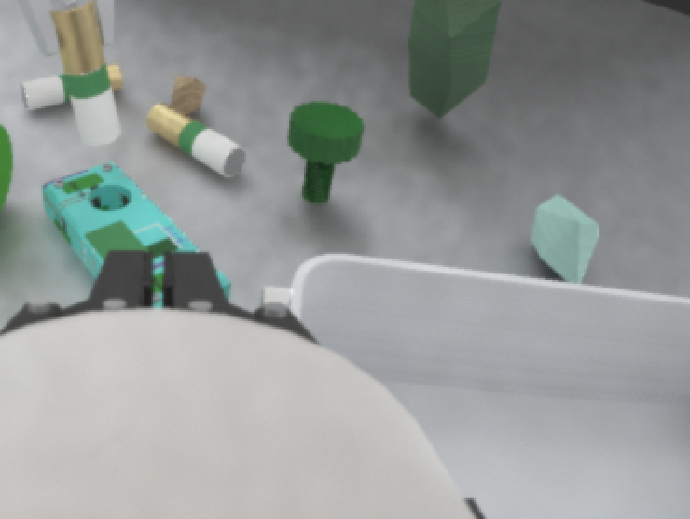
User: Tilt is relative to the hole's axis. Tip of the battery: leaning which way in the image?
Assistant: Right
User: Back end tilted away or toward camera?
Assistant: away
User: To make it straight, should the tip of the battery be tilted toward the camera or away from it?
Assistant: The tip should be tilted 2° away from the camera.
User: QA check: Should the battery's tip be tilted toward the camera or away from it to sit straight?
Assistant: The tip should be tilted 2° away from the camera.
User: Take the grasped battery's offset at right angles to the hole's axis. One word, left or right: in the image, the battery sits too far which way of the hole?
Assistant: left
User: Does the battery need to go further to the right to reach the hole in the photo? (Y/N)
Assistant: Y
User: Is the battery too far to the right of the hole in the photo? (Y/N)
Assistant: N
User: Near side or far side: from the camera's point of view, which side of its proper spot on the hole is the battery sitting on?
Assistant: Far side
